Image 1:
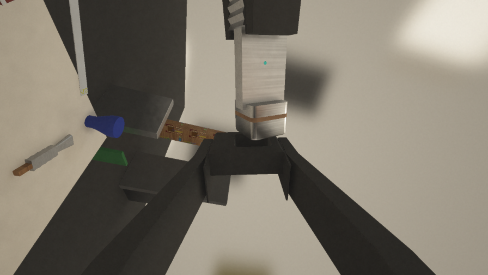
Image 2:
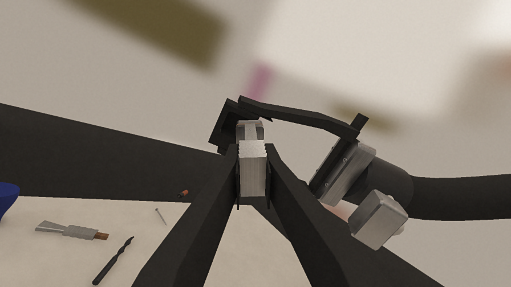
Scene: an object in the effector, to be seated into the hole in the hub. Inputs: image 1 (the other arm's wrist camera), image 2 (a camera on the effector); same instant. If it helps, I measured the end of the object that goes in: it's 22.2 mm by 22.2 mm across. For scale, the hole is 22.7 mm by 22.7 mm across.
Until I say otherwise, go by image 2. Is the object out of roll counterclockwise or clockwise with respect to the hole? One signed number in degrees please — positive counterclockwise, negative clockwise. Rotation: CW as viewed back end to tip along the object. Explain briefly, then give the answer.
Across its tip, its midline runs from (237, 132) to (261, 131)
Matched to the hole, that would run from (238, 127) to (260, 136)
So it's rolled about 26° counterclockwise
=> +26
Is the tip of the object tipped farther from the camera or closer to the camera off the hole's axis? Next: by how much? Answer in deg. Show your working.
If it were straight, the object would be seen about 21° from end-on
It's seen about 21° from end-on
Its back end leans 21 - 21 = 0°
=> 0°
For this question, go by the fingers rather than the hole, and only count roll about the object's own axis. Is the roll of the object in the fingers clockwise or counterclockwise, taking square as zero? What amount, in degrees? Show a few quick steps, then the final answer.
Across its tip, its midline runs from (237, 132) to (261, 131)
Square in the fingers, that would run from (237, 132) to (261, 131)
So it's rolled about 0°
=> 0°
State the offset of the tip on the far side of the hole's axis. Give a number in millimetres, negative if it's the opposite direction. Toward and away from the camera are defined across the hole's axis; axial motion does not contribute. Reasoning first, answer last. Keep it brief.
Image 2: tip at (249, 132), hole at (235, 126)
Image 1: tip at (259, 131), hole at (252, 139)
Let g be the gap along the axis, d the offset away from image 2's camera, and s the offset to the right in image 2
s ≈ 12.4 mm
In image 2 it looks 3.4 mm out along the axis: 0.33 g + 0.94 d - 0.09 s = 3.4
In image 1 it looks 4.5 mm out along the axis: 0.93 g - 0.17 d - 0.33 s = 4.5
Solving: g = 9.5 mm, d = 1.5 mm
=> +1.5
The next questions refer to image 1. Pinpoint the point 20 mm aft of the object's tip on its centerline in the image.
(260, 96)
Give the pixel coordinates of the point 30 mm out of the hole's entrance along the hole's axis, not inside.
(252, 92)
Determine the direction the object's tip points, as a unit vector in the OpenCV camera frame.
[0.02, 0.93, 0.36]
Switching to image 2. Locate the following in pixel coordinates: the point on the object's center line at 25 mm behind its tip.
(250, 143)
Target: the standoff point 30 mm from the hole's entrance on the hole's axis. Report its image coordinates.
(234, 139)
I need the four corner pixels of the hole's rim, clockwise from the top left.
(229, 110), (252, 120), (241, 141), (219, 132)
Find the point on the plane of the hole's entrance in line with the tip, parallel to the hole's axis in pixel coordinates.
(249, 128)
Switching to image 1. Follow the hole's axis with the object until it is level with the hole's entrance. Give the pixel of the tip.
(259, 146)
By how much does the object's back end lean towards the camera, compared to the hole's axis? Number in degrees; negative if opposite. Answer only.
0
